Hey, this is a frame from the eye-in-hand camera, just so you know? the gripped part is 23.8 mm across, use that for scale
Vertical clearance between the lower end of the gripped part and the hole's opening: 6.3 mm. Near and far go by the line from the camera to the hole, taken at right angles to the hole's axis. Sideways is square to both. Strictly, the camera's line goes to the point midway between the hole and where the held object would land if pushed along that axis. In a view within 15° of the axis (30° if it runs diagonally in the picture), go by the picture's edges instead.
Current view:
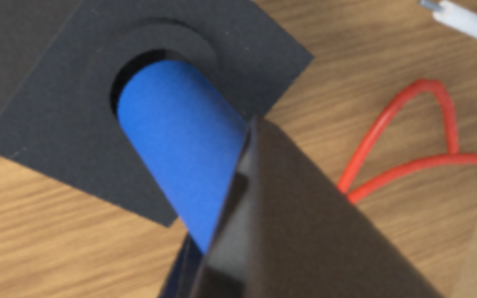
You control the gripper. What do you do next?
It's lined up and straight, so push it straight in.
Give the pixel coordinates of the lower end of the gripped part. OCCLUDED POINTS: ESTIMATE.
[163, 104]
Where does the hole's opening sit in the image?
[154, 92]
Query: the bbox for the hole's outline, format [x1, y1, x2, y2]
[109, 48, 196, 132]
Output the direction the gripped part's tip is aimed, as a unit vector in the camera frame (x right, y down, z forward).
[-0.42, -0.58, 0.70]
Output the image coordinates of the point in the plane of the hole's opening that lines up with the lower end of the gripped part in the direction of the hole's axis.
[154, 92]
